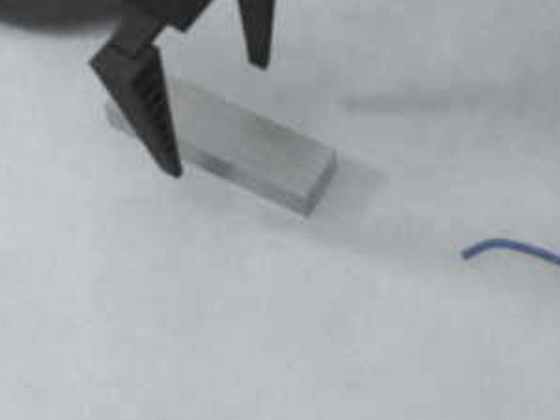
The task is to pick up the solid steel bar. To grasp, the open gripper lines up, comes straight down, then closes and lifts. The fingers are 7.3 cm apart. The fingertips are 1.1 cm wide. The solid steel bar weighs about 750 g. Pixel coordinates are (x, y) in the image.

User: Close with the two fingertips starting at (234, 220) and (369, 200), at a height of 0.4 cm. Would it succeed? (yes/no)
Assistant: no
